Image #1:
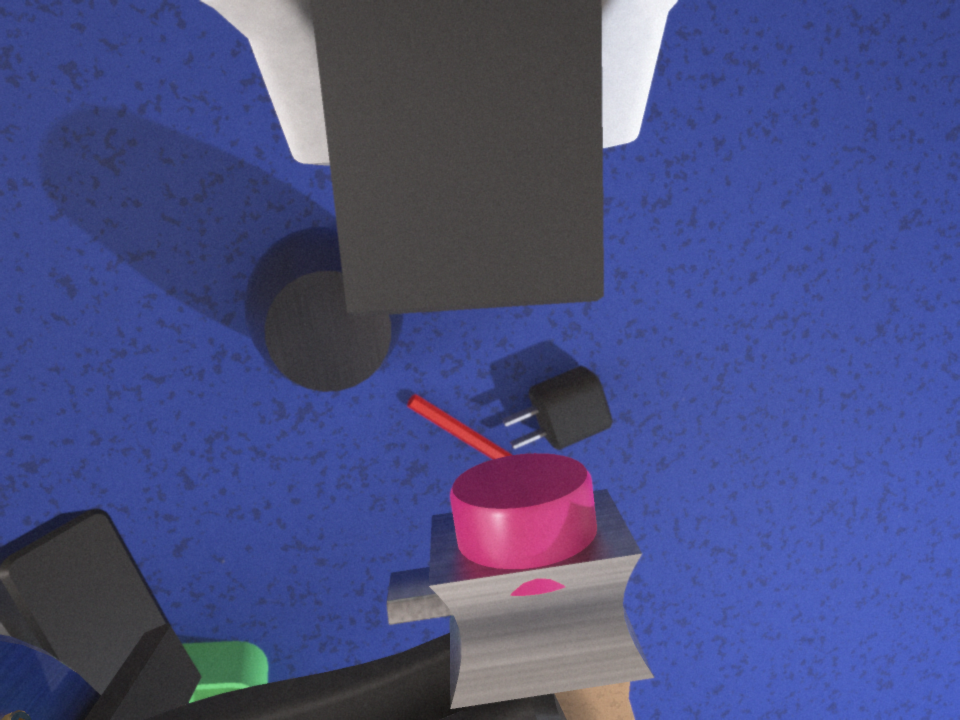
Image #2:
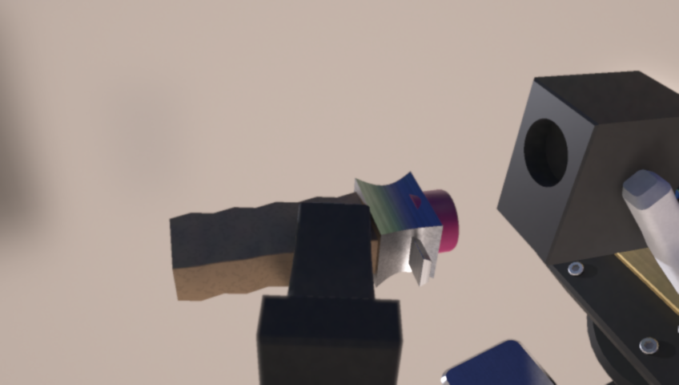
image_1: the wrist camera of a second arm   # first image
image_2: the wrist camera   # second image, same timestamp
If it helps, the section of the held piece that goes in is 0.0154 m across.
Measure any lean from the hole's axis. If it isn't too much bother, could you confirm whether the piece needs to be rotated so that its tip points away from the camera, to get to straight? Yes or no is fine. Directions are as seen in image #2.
Yes
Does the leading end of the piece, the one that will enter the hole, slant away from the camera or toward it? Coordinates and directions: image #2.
toward
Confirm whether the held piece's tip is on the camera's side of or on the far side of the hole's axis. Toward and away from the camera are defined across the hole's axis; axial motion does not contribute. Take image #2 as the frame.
far side
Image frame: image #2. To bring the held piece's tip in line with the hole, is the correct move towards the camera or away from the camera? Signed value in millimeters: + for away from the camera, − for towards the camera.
-14.1
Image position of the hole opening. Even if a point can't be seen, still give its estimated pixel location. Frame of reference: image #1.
[474, 266]
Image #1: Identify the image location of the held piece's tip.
[519, 478]
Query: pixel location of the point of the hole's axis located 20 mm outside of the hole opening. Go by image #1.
[483, 416]
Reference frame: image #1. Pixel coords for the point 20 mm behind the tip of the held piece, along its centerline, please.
[541, 640]
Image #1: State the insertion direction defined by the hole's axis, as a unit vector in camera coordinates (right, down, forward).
[-0.06, -0.95, -0.30]
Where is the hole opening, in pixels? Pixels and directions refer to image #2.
[544, 153]
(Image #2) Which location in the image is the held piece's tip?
[446, 220]
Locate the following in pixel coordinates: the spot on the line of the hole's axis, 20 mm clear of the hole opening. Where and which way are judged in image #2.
[469, 161]
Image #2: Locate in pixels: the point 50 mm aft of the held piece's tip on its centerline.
[240, 249]
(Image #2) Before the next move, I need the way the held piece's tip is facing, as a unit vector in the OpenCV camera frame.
[0.97, -0.12, 0.22]
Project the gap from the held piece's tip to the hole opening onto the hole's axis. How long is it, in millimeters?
20.1 mm
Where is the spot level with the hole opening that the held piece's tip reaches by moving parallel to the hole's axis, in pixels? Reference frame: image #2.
[516, 210]
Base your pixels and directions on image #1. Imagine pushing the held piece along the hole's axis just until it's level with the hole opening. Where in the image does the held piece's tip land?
[510, 295]
